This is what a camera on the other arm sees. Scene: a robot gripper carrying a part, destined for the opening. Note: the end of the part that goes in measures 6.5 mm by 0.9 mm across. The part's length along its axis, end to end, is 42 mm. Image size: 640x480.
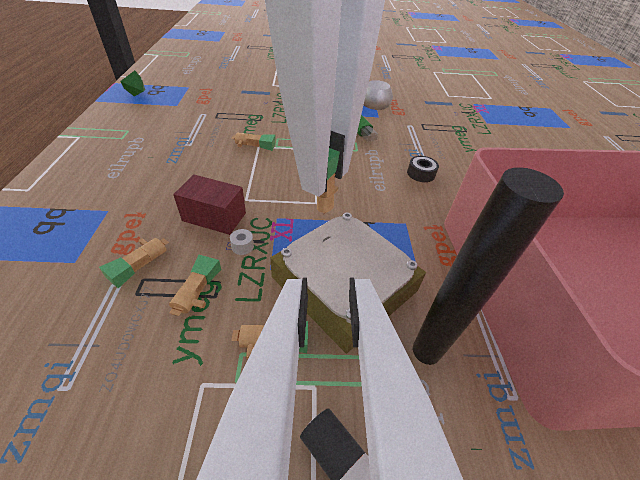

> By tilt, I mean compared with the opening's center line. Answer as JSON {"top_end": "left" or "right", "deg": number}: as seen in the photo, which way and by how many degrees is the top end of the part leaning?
{"top_end": "left", "deg": 4}
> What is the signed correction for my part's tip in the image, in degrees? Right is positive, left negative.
-4°
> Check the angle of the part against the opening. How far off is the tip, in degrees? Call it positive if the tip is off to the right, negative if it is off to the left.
+4°
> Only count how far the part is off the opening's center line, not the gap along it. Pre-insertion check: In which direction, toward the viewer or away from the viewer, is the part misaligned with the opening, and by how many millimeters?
Away from the viewer, 12 mm
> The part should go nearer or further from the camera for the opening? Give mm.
Nearer, 12 mm.
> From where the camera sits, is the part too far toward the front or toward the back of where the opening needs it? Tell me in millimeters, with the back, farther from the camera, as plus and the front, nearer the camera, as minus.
+12 mm
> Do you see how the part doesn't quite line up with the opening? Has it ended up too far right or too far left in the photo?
It's ended up too far left.
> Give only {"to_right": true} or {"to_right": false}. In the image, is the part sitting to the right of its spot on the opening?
{"to_right": false}
